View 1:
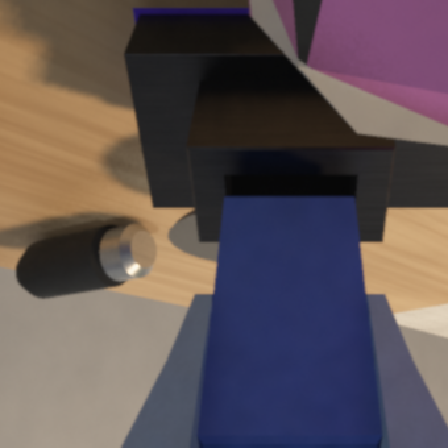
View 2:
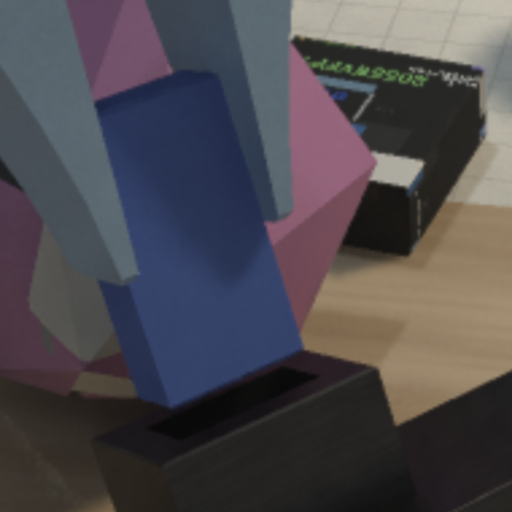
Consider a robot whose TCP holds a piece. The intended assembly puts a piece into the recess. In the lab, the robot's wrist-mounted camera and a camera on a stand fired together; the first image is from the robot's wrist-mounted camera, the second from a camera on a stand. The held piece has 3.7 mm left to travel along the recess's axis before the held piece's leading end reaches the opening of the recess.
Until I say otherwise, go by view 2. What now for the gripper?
It's lined up and straight, so slide it straight in.
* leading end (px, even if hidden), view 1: (289,215)
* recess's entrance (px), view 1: (290,199)
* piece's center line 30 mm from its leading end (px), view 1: (289,395)
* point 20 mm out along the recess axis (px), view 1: (291,301)
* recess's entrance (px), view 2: (233,402)
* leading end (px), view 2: (223,376)
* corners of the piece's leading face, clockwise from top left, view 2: (146,400), (269,346), (299,353), (174,409)
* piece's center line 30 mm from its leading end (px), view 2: (149,154)
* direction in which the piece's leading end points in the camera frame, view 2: [0.23, 0.90, 0.37]
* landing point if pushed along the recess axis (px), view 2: (231,403)
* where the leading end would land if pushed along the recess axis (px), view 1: (289,199)
